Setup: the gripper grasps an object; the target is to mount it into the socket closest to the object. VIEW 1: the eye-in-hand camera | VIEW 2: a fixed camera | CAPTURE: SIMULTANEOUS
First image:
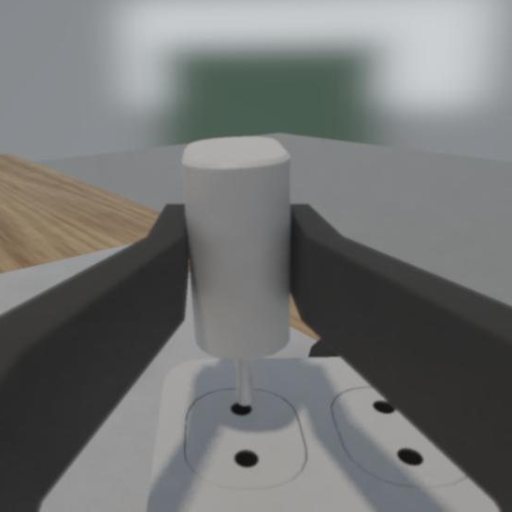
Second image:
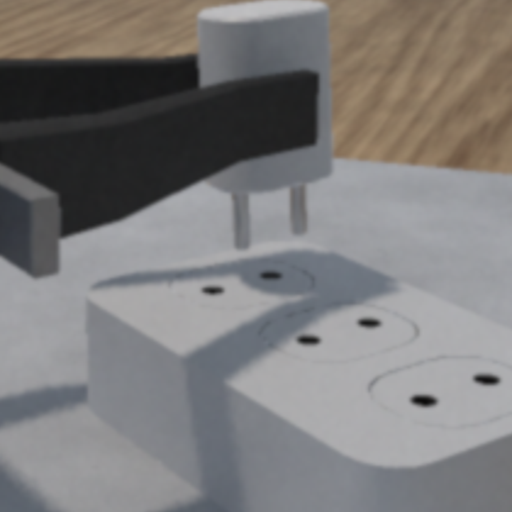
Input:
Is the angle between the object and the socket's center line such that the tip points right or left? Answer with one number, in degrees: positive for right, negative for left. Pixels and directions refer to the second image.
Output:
2

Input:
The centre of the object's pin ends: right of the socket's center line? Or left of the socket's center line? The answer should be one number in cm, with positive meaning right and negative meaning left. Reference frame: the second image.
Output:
0.75

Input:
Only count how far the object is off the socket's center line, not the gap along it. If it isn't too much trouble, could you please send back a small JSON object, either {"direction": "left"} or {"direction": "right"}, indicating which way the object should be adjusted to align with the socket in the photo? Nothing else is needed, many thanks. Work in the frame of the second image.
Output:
{"direction": "left"}

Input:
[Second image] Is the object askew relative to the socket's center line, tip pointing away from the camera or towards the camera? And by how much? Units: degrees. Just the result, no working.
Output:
1° towards

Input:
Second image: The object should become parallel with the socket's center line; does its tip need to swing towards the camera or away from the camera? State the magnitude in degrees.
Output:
1° away

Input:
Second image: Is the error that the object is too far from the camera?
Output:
Yes

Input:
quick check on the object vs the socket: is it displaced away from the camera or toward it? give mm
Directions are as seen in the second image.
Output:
away from the camera, 5.3 mm

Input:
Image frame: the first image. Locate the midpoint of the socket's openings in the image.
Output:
(243, 431)

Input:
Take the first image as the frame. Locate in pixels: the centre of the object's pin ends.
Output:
(242, 379)

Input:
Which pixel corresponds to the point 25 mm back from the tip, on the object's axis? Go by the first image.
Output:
(239, 296)

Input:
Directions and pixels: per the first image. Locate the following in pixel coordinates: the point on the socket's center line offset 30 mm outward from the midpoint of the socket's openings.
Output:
(244, 330)

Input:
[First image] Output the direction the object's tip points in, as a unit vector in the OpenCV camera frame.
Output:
[0.06, 0.94, 0.35]

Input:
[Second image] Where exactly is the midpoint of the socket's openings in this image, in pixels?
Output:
(242, 282)

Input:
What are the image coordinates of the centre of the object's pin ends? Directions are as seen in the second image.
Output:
(271, 240)

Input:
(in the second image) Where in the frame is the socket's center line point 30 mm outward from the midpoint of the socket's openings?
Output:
(242, 173)

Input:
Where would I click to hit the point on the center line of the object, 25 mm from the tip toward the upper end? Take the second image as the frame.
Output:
(268, 149)

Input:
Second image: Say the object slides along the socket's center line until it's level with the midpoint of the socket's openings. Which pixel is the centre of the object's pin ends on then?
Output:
(270, 276)

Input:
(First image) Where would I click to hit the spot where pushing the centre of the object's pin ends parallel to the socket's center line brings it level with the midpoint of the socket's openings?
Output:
(242, 409)

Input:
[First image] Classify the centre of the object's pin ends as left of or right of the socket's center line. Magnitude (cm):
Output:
0.05 cm left

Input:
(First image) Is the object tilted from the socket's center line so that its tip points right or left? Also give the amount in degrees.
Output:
2° right

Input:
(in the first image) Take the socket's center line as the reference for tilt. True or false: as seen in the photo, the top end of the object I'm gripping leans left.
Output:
True
